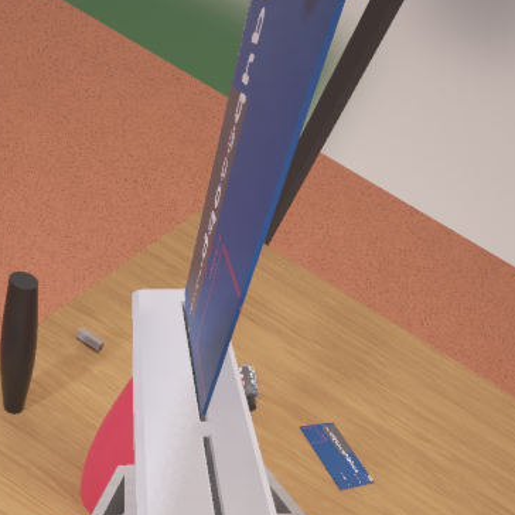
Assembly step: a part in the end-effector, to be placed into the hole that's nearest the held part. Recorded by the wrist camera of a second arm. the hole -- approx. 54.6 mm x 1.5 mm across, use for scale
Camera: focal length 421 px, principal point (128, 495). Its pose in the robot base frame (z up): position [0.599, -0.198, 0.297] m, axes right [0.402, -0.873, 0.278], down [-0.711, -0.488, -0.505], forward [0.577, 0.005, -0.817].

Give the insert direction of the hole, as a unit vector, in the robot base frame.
[0.04, -0.30, -0.95]

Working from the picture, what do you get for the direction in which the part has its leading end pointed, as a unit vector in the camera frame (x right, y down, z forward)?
[-0.13, 0.64, 0.76]

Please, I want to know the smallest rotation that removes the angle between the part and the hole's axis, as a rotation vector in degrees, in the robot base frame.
[-6, -6, 2]

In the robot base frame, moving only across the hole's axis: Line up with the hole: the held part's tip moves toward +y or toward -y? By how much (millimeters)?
2.3 mm +y

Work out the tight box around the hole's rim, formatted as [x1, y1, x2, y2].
[181, 301, 206, 417]

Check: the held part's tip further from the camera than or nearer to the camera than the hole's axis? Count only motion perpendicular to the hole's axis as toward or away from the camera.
nearer

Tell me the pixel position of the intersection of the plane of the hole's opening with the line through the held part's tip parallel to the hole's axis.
(189, 372)

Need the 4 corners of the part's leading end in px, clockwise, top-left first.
(184, 297), (187, 298), (204, 412), (200, 411)

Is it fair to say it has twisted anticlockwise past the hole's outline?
No

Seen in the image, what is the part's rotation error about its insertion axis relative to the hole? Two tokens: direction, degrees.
clockwise 2

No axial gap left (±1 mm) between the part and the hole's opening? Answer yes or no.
no

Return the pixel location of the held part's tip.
(192, 345)

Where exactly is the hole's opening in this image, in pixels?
(192, 351)

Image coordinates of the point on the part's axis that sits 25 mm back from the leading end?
(222, 232)

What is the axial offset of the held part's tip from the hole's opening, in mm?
7.7

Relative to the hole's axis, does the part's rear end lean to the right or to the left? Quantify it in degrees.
7° right

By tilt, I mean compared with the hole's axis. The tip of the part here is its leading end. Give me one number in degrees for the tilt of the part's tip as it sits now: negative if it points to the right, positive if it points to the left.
+7°

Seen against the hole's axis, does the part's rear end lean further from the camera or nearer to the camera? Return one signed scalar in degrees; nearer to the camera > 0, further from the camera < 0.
-4

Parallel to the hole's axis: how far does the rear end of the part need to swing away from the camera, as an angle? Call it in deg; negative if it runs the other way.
-4
